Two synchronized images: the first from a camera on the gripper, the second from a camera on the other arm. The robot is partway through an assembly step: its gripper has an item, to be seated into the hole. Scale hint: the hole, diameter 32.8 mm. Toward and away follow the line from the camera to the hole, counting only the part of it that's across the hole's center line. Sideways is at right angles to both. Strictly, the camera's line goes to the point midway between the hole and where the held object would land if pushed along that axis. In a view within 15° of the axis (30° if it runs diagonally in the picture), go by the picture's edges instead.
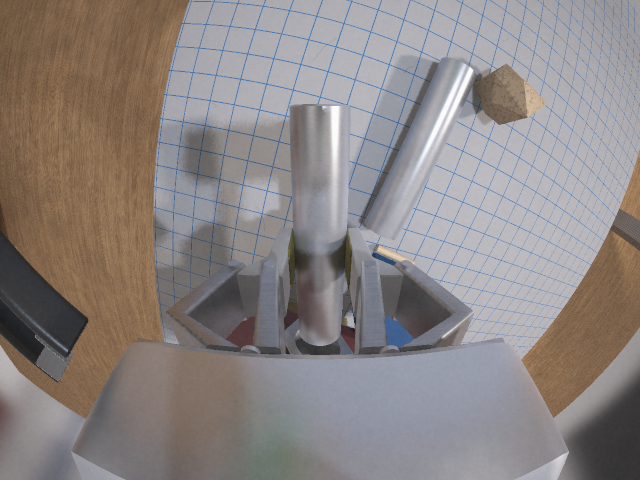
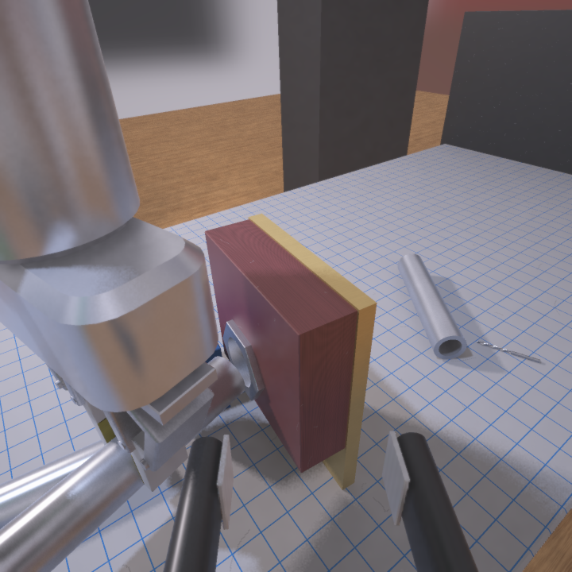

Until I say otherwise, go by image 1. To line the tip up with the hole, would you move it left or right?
Right
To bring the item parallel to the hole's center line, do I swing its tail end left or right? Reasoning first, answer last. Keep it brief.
Tip at (319, 330)
50 mm back along its center line: (319, 267)
If it were straight, that would be at (353, 273)
The difference has a component of 31.2 px left
At about 1.78 px/mm, that's 31.2 / 1.78 = 17.5 mm
Its tail end leans asin(17.5 / 50) = 20° that way, so its tip points right
Final answer: Right
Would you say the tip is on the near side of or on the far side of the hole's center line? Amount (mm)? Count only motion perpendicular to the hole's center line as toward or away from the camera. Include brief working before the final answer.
Image 1: tip at (319, 330), hole at (318, 343)
Image 2: tip at (228, 374), hole at (238, 362)
Let g be the gap along the axis, d the offset away from image 1's camera, and s the offset to the right in image 1
s ≈ -3.8 mm
In image 1 it looks 8.4 mm out along the axis: 0.71 g + 0.71 d + 0.01 s = 8.4
In image 2 it looks 8.6 mm out along the axis: 0.97 g + 0.21 d + 0.08 s = 8.6
Solving: g = 8.4 mm, d = 3.5 mm
Final answer: 3.5 mm to the far side
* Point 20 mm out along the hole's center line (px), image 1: (330, 325)
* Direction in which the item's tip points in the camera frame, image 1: [0.00, 0.89, 0.46]
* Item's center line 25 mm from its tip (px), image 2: (198, 401)
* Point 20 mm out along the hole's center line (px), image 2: (208, 374)
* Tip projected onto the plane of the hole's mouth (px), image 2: (241, 369)
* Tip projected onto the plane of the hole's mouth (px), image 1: (315, 338)
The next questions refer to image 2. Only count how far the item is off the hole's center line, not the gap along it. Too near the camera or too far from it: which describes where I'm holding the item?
Too far from it.
